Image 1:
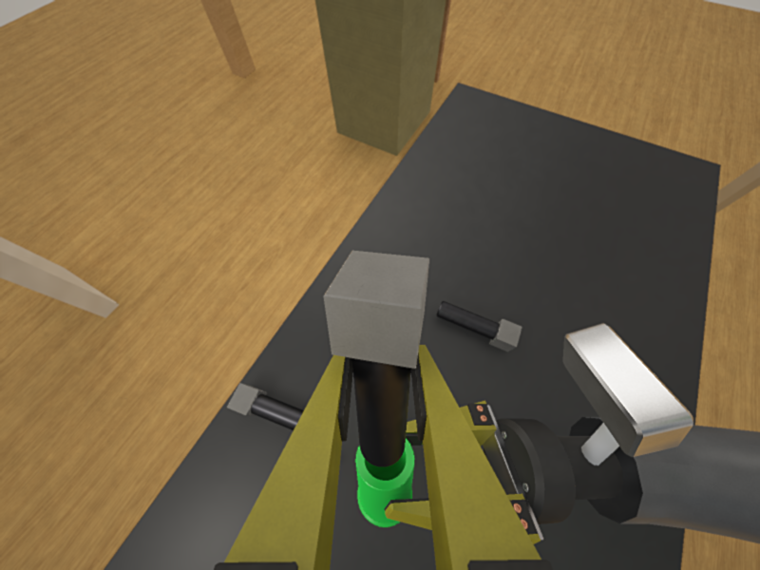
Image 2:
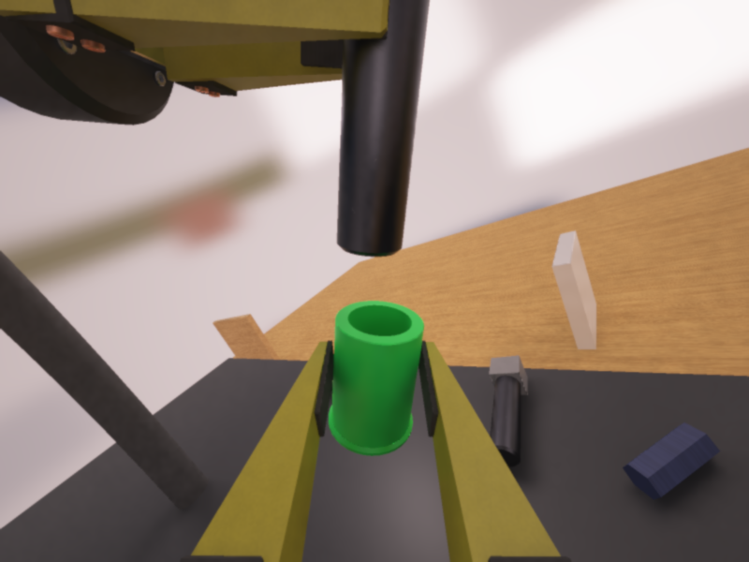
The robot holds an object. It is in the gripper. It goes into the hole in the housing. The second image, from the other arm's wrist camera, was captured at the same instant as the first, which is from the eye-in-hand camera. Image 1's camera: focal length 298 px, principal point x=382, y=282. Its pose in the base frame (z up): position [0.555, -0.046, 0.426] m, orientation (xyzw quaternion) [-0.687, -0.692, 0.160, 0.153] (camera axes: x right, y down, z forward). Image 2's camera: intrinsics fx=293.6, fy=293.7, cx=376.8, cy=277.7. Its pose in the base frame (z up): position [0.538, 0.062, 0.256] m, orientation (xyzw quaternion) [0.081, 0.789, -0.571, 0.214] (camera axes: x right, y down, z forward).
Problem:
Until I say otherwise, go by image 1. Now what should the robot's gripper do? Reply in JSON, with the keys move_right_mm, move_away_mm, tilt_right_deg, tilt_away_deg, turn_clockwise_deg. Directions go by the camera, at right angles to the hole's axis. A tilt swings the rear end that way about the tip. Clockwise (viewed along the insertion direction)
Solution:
{"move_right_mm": 1.6, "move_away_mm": 6.9, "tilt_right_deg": 0, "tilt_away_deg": 0, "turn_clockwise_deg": 0}
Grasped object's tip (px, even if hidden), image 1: x=382, y=444
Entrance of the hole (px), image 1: x=385, y=457
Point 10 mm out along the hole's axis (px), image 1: x=385, y=449
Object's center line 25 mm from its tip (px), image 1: x=382, y=418
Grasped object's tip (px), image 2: x=369, y=249
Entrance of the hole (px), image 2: x=380, y=319
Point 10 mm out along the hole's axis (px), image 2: x=382, y=297
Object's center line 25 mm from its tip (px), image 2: x=374, y=181
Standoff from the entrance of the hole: 28.8 mm
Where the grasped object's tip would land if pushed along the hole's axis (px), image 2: x=364, y=315
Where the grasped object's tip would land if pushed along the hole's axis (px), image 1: x=382, y=469
